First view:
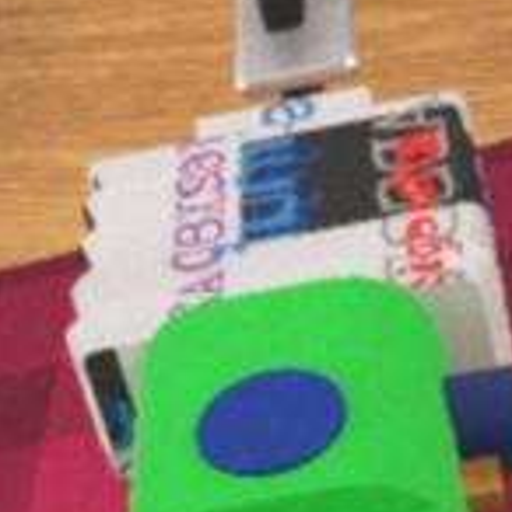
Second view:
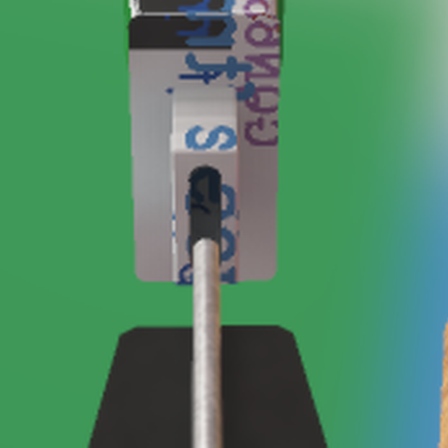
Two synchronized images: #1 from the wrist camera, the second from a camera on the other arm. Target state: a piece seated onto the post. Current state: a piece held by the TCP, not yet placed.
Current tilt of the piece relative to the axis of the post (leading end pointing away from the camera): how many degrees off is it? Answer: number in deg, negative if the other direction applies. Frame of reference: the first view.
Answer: 0
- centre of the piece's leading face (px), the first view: [288, 130]
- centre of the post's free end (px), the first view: [297, 80]
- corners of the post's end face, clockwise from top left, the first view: [241, 86], [351, 64], [353, 75], [244, 96]
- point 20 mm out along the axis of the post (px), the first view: [302, 186]
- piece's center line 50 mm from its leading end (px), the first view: [299, 462]
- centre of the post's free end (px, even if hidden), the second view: [206, 288]
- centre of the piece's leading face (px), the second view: [205, 220]
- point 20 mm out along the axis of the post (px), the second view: [205, 170]
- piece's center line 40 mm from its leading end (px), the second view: [204, 27]
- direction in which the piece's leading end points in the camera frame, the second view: [0.02, 0.40, -0.92]
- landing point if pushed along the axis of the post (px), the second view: [205, 279]
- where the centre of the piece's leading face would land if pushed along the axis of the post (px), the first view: [287, 82]
